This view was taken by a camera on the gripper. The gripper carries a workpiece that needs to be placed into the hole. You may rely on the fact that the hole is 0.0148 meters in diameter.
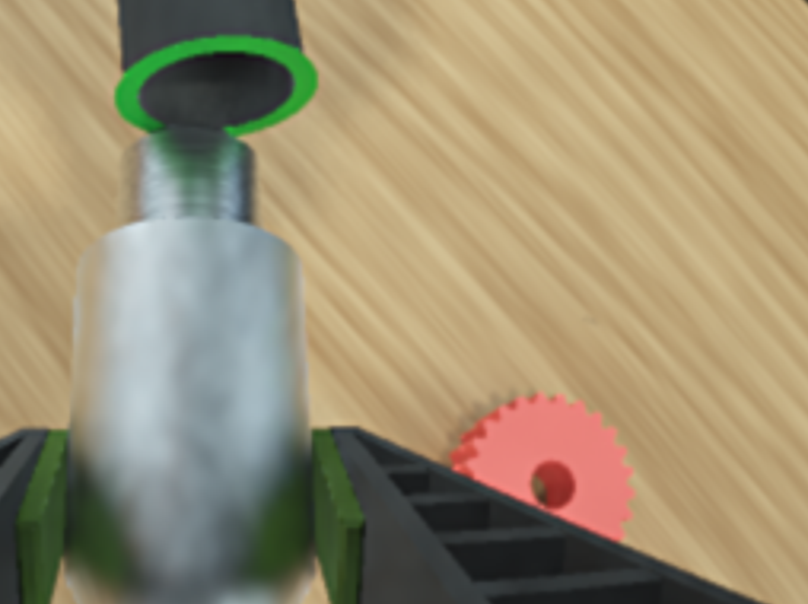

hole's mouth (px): x=216, y=92
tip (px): x=189, y=150
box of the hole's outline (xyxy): [138, 50, 295, 129]
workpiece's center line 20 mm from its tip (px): x=189, y=331
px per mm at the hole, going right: 10.7
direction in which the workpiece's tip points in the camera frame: [0.01, -0.85, 0.53]
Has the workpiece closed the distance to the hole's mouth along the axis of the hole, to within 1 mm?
yes
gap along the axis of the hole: 0.9 mm
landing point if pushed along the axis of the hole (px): x=188, y=143
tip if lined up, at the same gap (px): x=217, y=100
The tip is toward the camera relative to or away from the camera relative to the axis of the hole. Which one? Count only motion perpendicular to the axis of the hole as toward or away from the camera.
away
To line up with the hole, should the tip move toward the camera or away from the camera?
toward
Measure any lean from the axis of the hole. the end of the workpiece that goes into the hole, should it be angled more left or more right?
left
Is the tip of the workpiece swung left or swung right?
It's swung right.
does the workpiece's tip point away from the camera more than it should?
yes
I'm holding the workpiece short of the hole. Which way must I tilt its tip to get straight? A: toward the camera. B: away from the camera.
A
